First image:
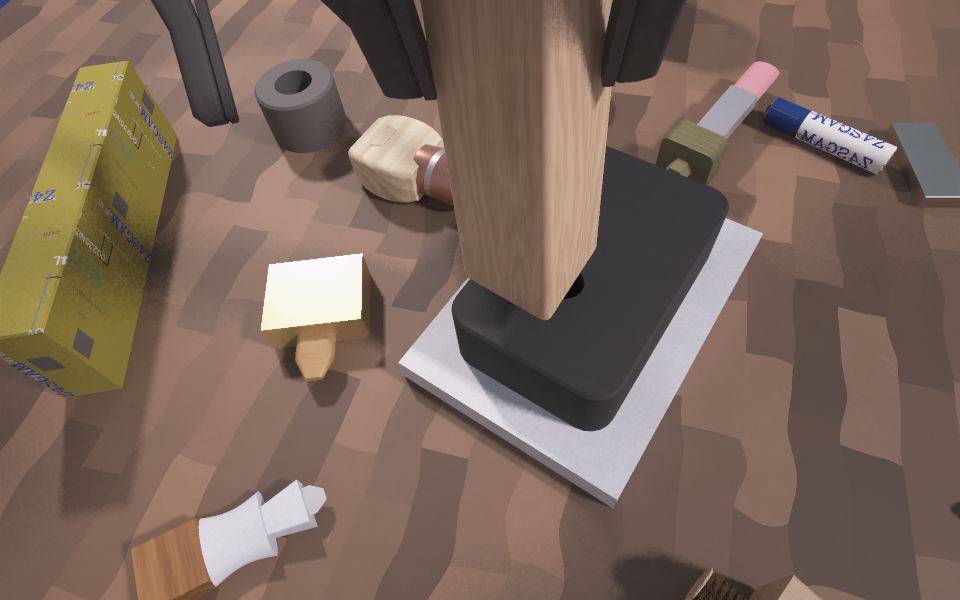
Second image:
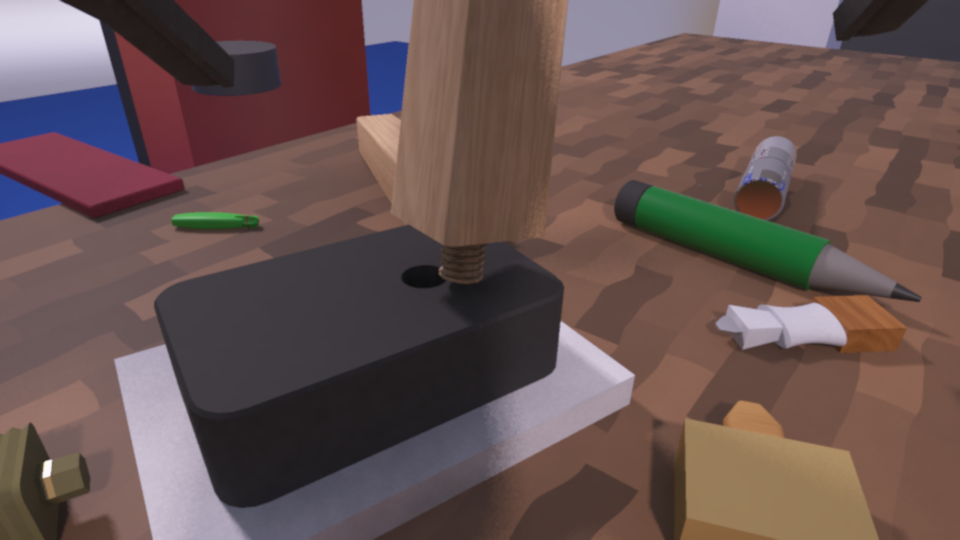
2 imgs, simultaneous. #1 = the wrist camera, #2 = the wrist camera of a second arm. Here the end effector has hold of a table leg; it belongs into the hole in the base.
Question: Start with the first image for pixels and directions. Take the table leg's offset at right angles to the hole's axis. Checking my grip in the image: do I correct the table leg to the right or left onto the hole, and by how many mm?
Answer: Right, 9 mm
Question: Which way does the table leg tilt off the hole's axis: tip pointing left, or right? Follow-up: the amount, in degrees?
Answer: 0°
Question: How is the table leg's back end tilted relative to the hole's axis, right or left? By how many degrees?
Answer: 0°
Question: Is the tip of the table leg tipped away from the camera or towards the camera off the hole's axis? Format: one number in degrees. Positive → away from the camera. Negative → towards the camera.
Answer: 11
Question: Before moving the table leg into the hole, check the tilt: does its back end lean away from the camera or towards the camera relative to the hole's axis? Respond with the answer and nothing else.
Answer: Towards
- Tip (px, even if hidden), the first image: (531, 278)
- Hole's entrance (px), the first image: (564, 282)
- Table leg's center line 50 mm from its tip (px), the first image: (527, 169)
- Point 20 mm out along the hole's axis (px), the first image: (568, 235)
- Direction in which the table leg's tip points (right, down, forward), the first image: [0.09, 0.38, 0.92]
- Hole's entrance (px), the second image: (424, 276)
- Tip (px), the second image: (461, 276)
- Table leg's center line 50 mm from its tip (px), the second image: (486, 30)
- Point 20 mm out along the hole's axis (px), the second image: (421, 193)
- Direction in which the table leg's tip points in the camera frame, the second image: [-0.11, 0.93, 0.35]
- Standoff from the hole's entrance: 2 mm
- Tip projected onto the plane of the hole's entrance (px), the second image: (461, 284)
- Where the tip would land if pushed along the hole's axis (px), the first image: (531, 283)
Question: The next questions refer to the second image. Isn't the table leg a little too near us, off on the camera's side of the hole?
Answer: Yes
